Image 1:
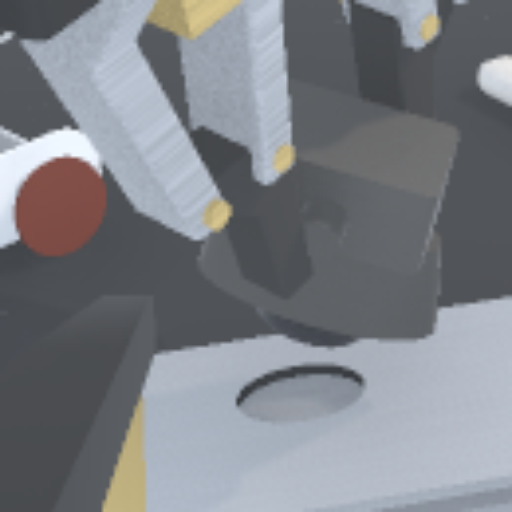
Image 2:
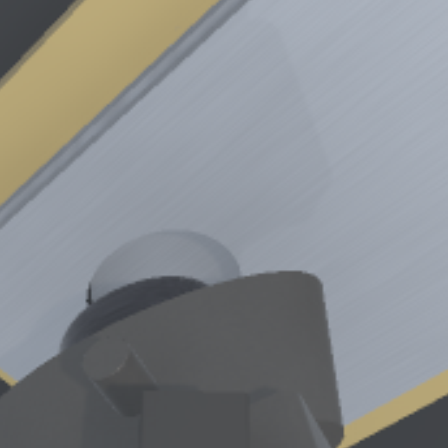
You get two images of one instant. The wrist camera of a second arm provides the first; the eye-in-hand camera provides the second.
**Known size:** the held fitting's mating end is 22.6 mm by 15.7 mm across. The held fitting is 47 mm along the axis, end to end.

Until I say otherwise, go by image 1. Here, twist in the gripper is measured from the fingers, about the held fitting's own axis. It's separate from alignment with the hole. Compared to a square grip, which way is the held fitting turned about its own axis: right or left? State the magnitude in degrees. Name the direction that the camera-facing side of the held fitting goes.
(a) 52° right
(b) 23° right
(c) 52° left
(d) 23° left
b
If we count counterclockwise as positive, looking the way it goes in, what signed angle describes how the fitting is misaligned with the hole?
-22°
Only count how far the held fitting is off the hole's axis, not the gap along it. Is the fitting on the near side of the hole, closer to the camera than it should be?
No
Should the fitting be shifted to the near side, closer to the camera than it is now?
Yes
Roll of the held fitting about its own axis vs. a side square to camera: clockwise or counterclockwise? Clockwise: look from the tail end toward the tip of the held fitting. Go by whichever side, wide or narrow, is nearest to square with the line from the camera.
clockwise
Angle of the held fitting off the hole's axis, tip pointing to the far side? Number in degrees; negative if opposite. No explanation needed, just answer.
+16
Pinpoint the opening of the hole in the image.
[300, 392]
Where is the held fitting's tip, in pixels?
[312, 316]
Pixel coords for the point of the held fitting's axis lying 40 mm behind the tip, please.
[343, 164]
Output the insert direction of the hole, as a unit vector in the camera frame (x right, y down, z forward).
[0.08, 0.84, 0.53]
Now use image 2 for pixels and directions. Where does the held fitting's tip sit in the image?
[139, 328]
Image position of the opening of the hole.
[162, 294]
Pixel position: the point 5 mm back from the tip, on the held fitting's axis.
[146, 355]
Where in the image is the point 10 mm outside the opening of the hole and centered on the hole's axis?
[149, 342]
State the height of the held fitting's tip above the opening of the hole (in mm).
14.3 mm
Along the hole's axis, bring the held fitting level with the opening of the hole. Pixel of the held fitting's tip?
[159, 257]
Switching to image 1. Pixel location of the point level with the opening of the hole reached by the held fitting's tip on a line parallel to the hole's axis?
[320, 375]
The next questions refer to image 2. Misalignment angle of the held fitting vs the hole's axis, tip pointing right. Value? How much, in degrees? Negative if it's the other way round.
-20
